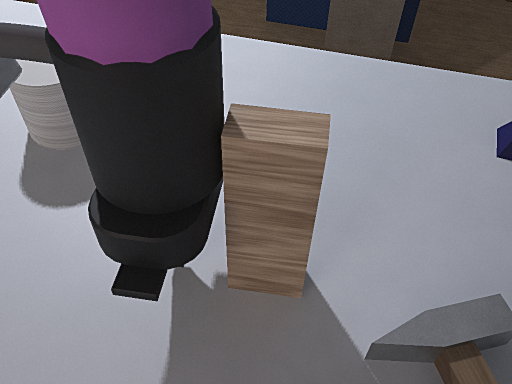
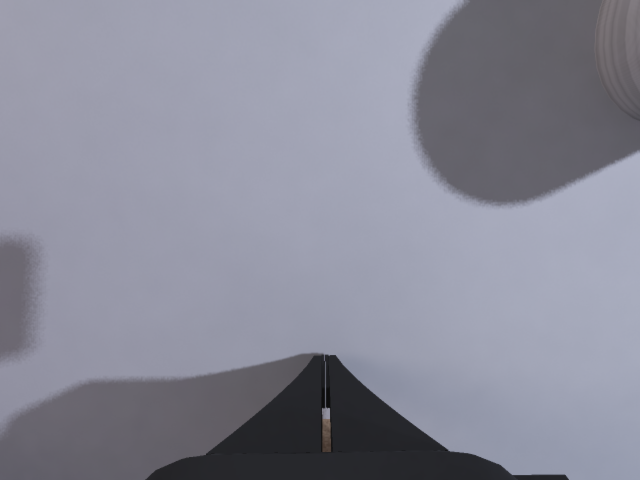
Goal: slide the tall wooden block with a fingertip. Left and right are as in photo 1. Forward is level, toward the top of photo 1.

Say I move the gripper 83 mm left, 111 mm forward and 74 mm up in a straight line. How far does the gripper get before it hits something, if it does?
All the way
